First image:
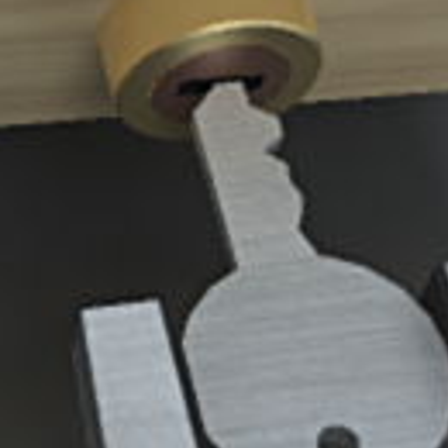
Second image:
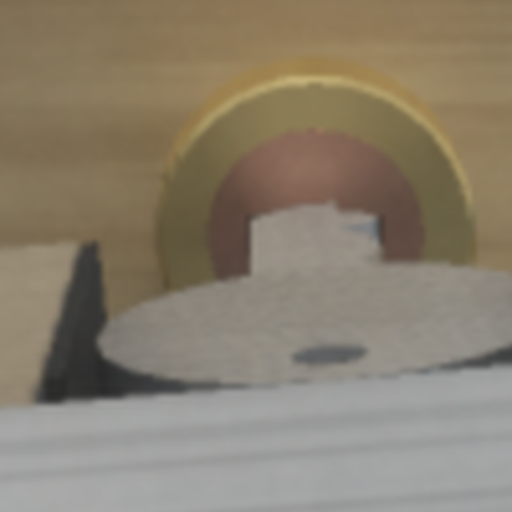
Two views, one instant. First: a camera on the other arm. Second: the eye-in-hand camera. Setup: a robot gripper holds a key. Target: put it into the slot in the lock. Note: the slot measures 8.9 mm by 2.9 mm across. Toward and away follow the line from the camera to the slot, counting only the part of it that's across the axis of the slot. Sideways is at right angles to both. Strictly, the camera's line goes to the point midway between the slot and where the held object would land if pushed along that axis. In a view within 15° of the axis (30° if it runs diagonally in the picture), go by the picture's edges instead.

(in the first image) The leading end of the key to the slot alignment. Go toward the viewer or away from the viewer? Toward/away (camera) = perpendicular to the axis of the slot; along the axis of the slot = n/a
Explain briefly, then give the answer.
The first image: tip at x=226, y=89, slot at x=220, y=85
The second image: tip at x=316, y=223, slot at x=315, y=235
Let g be the gap along the axis, d the offset away from the first image's camera, and s the offset to the right in the first image
s ≈ 0.5 mm
In the first image it looks 0.7 mm out along the axis: 0.86 g + 0.51 d = 0.7
In the second image it looks -0.8 mm out along the axis: 0.21 g + 0.93 d - 0.29 s = -0.8
Solving: g = 1.4 mm, d = -1.0 mm
Answer: Away
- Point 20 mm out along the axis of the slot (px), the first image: x=270, y=252
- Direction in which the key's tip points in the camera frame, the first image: [-0.11, -0.83, 0.54]
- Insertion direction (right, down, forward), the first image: [-0.11, -0.84, 0.54]
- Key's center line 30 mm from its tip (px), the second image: x=327, y=335
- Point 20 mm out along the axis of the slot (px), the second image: x=322, y=307
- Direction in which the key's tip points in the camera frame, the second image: [0.07, -0.08, 0.99]
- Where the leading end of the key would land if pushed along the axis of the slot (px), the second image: x=316, y=218
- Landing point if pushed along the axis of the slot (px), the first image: x=223, y=78
